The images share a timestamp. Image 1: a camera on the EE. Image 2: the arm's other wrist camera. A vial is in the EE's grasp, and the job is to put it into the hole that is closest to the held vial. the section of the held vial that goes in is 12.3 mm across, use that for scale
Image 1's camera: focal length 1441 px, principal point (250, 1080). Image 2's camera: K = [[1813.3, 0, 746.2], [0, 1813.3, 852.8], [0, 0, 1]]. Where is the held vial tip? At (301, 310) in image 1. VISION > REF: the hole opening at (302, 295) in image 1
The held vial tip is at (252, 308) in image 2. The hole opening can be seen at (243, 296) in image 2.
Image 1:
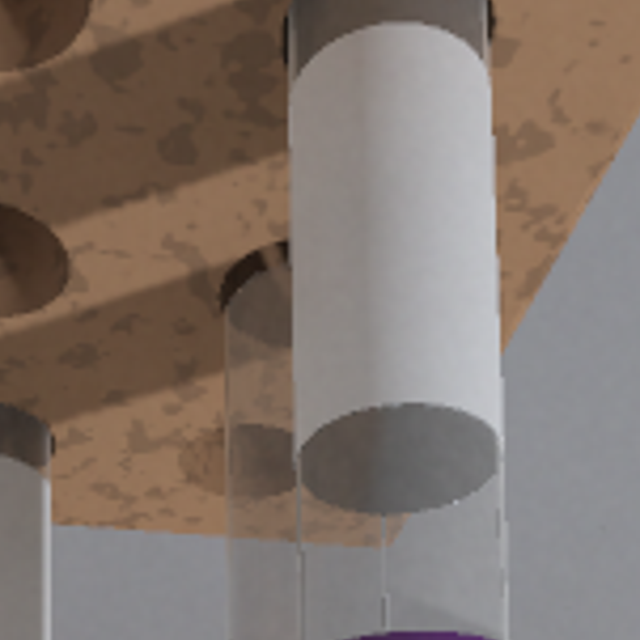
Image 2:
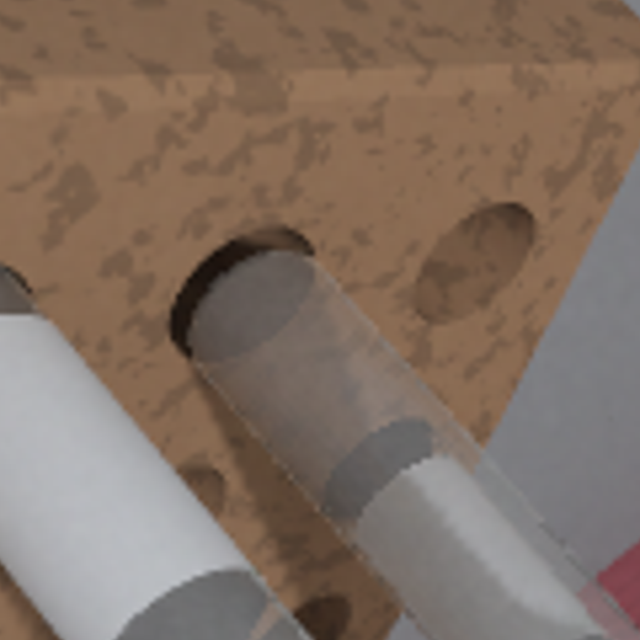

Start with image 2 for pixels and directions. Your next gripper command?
It's lined up and straight, so push it straight in.
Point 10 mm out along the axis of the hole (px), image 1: (304, 415)
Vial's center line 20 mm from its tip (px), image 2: (410, 492)
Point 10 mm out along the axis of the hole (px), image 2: (321, 386)
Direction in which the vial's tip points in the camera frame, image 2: [-0.64, -0.74, 0.19]
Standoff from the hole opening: 1.2 mm
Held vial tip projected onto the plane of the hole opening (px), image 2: (243, 297)
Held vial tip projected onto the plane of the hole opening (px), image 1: (301, 295)
